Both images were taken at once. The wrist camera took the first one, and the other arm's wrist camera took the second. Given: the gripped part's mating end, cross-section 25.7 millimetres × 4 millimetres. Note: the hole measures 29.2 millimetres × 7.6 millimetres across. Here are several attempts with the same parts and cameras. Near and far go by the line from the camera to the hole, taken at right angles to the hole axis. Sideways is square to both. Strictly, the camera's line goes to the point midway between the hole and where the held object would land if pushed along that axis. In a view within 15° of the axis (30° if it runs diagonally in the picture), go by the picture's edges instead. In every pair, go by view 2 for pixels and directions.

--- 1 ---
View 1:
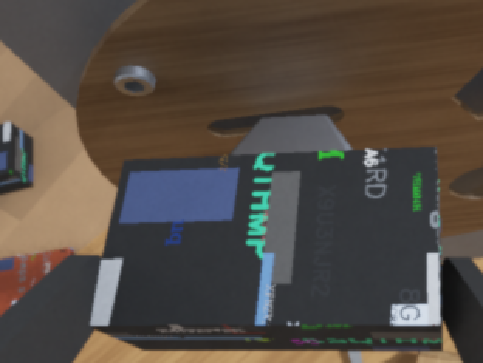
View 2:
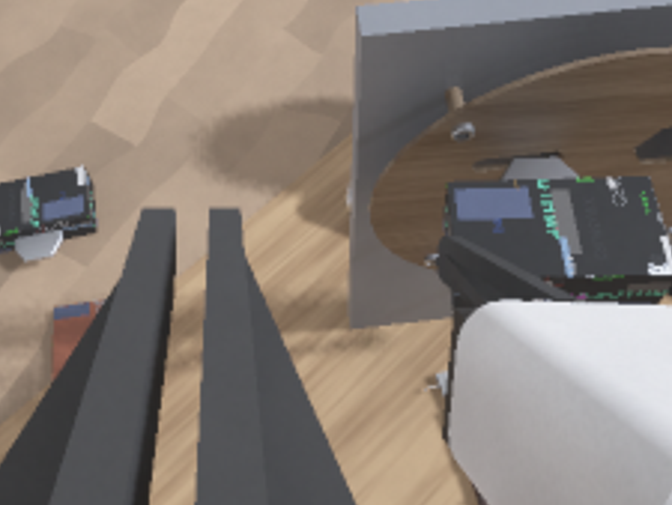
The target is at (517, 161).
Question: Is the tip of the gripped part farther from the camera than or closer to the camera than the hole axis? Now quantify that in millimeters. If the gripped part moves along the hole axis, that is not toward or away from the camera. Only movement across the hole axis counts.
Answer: Closer, 1.6 mm
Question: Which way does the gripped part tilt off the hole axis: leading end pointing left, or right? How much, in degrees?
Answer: Right, 5 degrees
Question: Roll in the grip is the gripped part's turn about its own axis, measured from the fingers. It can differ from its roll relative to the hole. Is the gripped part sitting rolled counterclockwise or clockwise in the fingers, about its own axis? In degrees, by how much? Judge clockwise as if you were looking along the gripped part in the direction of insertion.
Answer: Counterclockwise, 14 degrees
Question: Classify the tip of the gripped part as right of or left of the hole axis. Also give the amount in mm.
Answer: Right, 5.4 mm
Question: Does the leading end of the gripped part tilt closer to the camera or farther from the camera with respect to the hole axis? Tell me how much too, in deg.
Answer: Farther, 6 degrees
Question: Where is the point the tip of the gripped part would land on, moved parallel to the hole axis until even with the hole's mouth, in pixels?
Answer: (533, 154)

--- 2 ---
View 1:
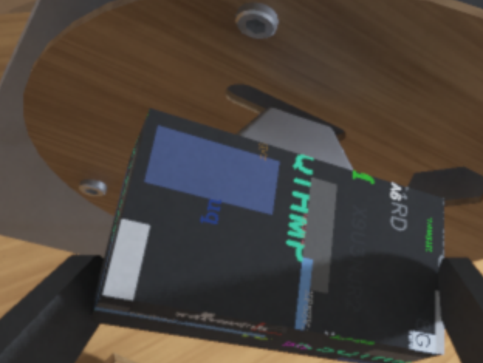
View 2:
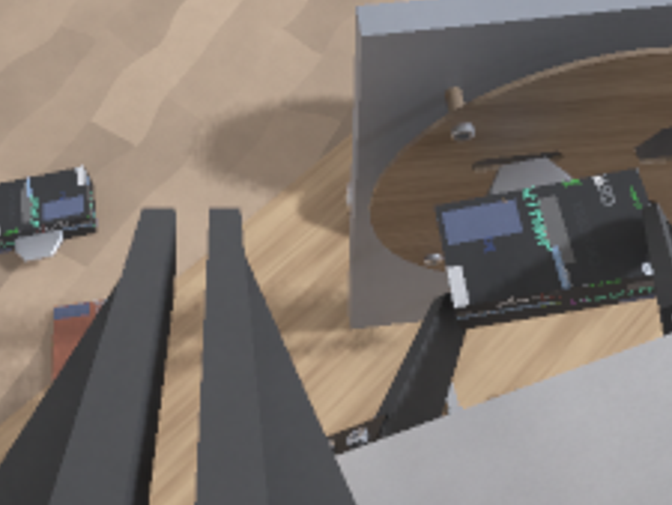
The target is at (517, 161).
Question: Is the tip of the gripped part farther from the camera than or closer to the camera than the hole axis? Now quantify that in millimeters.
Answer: Closer, 4.9 mm
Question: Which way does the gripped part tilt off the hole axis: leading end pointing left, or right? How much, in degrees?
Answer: Right, 1 degree
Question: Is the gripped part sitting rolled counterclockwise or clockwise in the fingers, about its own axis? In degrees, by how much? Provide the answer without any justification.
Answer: Clockwise, 23 degrees
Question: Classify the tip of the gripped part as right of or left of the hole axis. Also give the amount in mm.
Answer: Right, 1.4 mm
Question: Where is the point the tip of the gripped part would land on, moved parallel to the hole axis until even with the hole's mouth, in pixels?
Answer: (519, 153)

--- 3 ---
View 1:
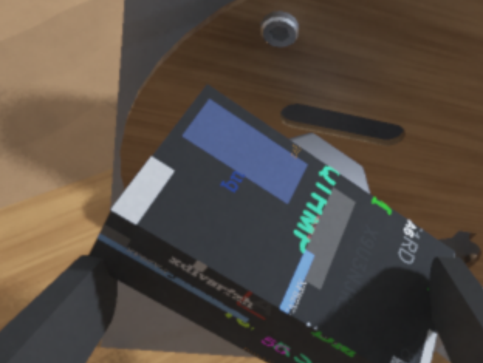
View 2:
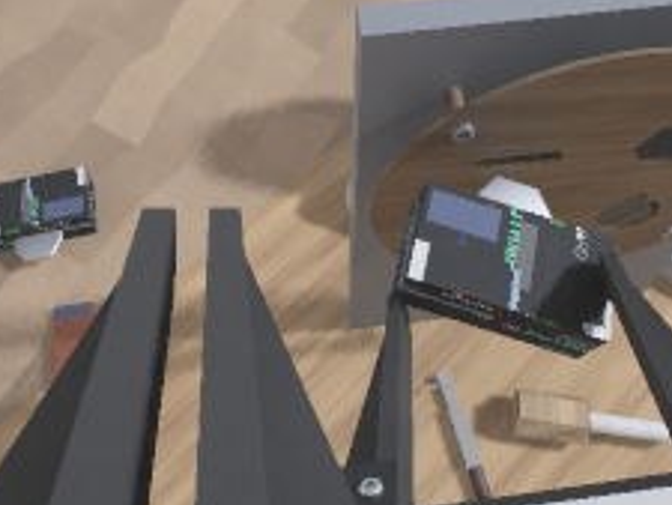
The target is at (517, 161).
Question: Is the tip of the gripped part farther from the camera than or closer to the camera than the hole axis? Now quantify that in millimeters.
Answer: Farther, 0.9 mm
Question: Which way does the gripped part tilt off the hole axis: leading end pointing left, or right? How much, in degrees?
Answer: Right, 20 degrees
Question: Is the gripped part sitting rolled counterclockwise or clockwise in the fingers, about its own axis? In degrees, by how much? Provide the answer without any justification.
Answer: Clockwise, 28 degrees
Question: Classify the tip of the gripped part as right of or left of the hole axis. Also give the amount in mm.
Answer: Left, 2.3 mm
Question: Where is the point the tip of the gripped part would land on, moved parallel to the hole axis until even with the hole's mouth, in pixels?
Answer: (510, 164)

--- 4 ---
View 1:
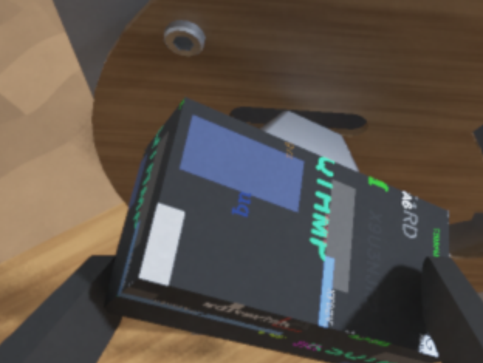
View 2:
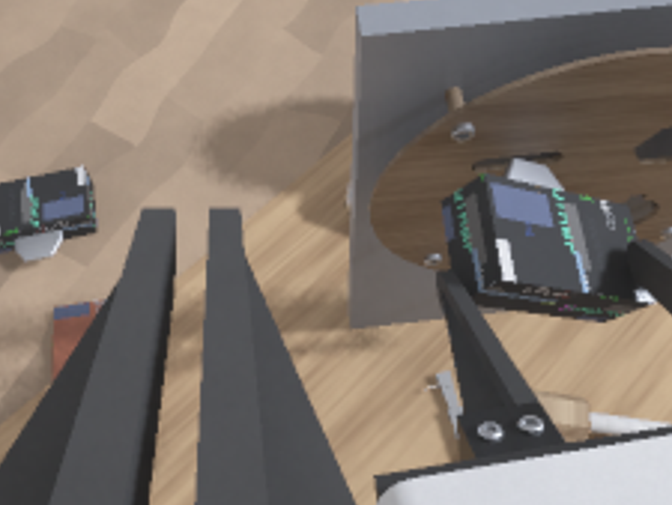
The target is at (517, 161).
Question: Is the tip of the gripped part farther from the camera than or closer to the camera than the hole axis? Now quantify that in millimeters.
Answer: Closer, 0.1 mm
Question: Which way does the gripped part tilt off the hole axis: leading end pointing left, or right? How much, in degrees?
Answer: Right, 4 degrees
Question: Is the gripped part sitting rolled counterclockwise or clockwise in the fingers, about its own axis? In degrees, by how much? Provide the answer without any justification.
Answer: Clockwise, 30 degrees
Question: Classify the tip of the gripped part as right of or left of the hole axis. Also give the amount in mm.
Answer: Right, 3.1 mm
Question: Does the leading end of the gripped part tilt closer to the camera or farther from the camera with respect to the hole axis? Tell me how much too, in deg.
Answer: Closer, 2 degrees
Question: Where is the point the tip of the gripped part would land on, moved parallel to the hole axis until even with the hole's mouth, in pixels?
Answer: (526, 158)

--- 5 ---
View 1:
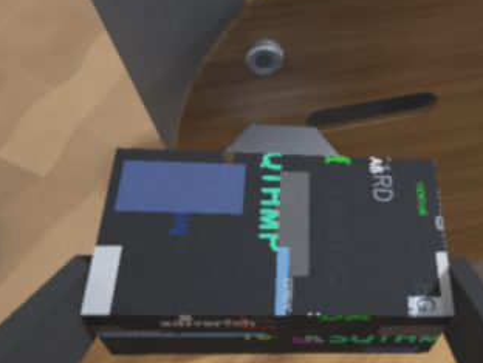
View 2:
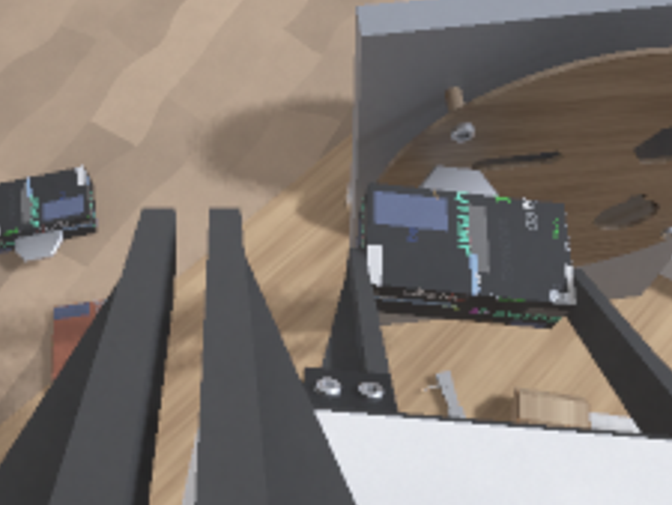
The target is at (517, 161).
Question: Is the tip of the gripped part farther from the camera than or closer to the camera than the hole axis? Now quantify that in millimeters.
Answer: Closer, 6.7 mm
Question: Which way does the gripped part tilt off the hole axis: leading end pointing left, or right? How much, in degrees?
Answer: Right, 9 degrees
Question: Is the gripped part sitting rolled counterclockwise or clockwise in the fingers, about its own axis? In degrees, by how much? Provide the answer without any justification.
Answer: Clockwise, 1 degree
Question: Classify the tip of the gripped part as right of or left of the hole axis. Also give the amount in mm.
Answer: Left, 18.5 mm
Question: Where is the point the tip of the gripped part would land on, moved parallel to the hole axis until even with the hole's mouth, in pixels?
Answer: (456, 166)
